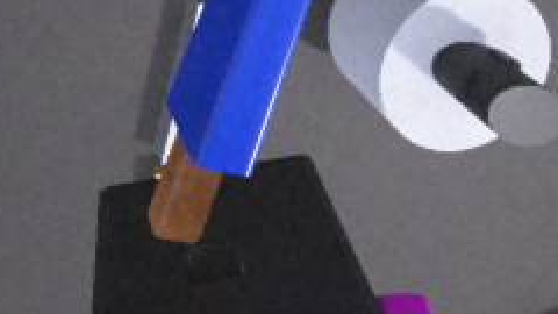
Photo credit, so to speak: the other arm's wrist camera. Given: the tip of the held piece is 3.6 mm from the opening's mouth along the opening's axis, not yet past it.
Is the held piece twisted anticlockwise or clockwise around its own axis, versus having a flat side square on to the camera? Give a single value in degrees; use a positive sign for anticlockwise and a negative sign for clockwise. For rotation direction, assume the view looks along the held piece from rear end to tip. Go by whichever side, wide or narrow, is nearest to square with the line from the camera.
22
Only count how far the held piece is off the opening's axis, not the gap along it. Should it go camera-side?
Yes.
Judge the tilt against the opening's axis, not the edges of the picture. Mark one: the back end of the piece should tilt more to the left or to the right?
left
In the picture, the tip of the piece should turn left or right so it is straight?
right
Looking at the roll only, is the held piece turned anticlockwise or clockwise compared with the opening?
Anticlockwise
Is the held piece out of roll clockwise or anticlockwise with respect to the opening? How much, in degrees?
8° anticlockwise
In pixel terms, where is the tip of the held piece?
(172, 227)
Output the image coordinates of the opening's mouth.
(212, 261)
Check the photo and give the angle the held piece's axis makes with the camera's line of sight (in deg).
63
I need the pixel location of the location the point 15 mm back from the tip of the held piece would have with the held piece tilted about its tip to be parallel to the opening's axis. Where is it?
(159, 102)
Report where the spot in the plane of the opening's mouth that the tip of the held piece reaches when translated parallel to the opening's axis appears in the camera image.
(175, 256)
